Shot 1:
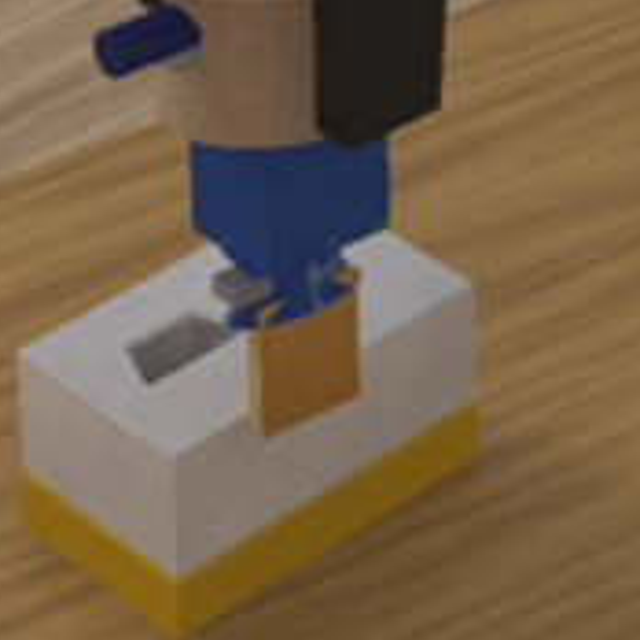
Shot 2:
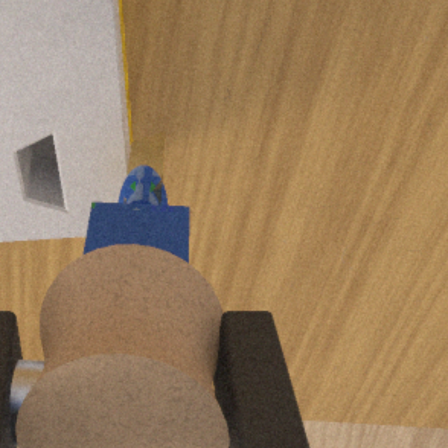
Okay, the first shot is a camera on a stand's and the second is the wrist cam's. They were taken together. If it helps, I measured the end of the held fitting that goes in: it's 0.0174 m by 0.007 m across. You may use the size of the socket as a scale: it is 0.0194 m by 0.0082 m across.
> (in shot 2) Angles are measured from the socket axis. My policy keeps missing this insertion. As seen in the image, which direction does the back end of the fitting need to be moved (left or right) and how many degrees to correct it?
Right, 5 degrees
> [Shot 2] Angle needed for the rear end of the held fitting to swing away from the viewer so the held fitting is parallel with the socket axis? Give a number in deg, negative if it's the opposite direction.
2
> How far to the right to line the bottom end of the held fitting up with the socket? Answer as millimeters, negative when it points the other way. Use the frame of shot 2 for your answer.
-22.9
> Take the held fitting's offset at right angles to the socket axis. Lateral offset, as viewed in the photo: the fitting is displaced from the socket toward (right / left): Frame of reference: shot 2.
Right
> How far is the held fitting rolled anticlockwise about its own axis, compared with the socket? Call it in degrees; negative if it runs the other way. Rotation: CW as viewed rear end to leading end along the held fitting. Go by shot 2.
-5
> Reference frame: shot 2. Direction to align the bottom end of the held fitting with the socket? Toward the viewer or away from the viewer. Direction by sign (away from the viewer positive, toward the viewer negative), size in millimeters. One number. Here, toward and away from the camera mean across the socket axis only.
4.5
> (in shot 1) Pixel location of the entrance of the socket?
(179, 341)
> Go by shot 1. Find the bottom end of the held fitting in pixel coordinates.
(296, 408)
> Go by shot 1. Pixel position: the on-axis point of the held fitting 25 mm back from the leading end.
(291, 254)
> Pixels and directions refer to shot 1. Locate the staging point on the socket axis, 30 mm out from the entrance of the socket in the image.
(174, 169)
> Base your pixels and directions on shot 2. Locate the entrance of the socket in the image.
(40, 175)
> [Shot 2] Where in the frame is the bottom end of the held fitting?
(147, 165)
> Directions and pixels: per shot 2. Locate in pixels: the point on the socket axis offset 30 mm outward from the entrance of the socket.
(29, 270)
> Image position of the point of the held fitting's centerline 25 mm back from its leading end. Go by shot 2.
(140, 237)
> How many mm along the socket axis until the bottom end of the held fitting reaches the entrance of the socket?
0.6 mm
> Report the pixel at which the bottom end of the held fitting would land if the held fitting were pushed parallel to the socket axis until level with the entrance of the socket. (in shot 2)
(147, 163)
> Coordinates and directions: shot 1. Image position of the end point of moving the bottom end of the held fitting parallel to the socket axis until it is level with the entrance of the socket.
(296, 412)
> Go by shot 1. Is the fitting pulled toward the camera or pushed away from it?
pulled
